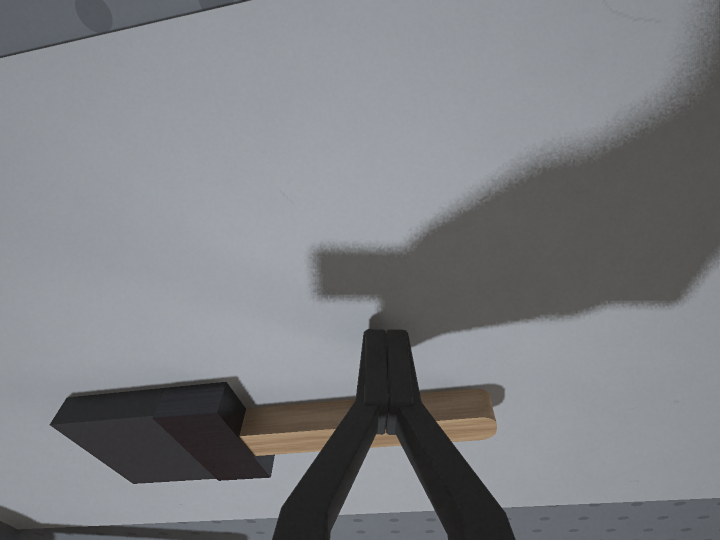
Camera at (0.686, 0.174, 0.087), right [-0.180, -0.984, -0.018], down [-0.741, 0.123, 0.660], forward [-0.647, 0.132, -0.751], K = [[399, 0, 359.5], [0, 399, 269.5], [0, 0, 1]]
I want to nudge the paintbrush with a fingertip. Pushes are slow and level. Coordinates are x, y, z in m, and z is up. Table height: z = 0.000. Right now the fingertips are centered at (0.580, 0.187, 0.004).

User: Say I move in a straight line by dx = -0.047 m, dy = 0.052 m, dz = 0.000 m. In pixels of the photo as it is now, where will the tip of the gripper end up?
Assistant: (278, 426)

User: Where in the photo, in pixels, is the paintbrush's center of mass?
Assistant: (238, 434)

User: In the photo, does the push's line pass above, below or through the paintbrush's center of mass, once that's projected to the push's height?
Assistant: Below it

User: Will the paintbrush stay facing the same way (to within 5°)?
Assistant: No

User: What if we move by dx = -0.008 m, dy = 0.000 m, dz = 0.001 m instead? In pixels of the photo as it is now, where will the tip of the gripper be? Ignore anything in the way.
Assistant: (387, 361)

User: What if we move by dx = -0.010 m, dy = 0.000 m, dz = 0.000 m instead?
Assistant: (388, 363)

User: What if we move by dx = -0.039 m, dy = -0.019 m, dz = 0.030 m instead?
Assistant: (459, 486)
